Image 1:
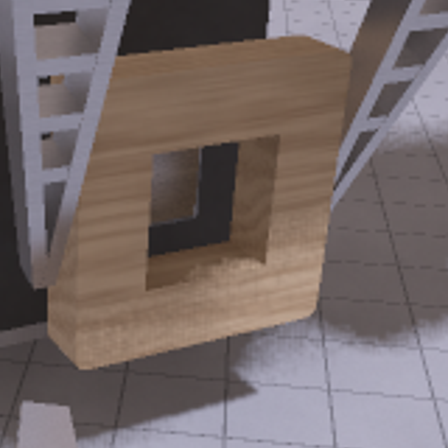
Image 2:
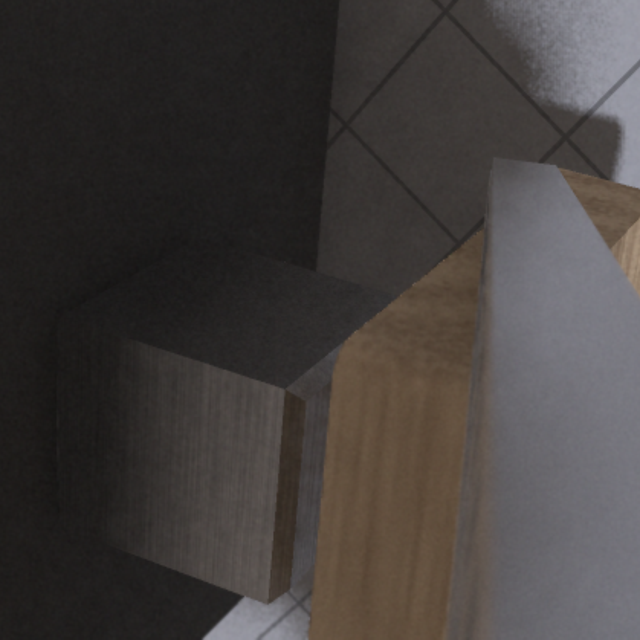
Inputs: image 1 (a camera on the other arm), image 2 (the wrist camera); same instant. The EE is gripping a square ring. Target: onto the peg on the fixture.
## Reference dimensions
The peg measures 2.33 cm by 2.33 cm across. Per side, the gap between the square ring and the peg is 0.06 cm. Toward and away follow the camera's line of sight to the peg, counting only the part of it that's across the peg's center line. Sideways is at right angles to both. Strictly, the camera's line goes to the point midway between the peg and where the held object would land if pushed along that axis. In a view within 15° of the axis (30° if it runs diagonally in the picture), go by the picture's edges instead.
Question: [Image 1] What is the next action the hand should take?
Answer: It's lined up and straight, so guide it straight on.
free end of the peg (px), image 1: (151, 172)
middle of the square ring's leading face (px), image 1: (177, 189)
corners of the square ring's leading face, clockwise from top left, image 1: (49, 63), (311, 32), (279, 290), (46, 342)
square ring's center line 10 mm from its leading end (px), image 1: (207, 210)
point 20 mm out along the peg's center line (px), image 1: (209, 212)
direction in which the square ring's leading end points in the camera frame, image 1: [-0.43, -0.45, 0.78]
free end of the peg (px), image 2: (349, 449)
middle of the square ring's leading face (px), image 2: (436, 479)
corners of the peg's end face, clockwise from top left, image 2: (306, 401), (404, 318), (384, 488), (290, 589)
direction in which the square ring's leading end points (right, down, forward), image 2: [-0.92, -0.26, 0.28]
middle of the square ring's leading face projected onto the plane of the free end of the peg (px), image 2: (348, 450)
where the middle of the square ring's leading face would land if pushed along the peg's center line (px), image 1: (151, 171)
